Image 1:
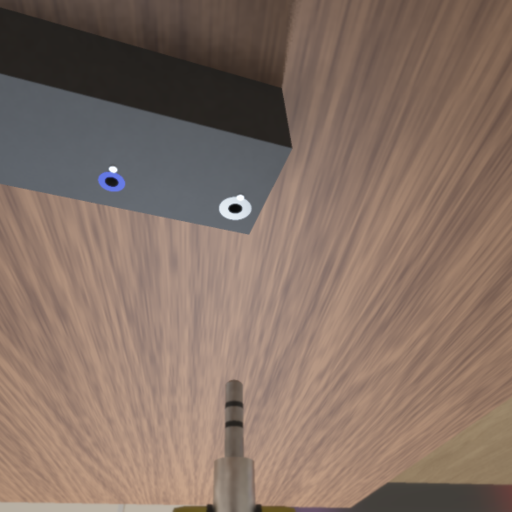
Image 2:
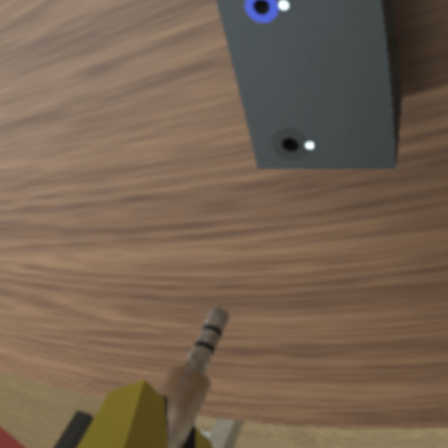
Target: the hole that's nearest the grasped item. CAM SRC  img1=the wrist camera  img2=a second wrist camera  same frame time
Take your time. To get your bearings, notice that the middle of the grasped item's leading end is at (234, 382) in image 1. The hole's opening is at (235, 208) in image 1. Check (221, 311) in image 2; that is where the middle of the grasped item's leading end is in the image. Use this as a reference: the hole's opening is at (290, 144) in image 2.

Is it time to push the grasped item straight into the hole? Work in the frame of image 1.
Yes. It's lined up and straight, so push it straight in.
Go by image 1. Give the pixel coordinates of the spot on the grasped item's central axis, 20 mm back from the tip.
(234, 503)
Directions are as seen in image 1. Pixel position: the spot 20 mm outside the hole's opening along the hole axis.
(235, 263)
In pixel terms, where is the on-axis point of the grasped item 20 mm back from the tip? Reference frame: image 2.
(175, 408)
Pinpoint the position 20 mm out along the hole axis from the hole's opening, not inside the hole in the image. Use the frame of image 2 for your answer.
(269, 200)
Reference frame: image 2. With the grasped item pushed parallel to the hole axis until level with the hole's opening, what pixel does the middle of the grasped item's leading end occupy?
(289, 143)
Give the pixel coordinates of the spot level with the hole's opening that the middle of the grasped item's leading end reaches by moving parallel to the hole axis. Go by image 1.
(234, 208)
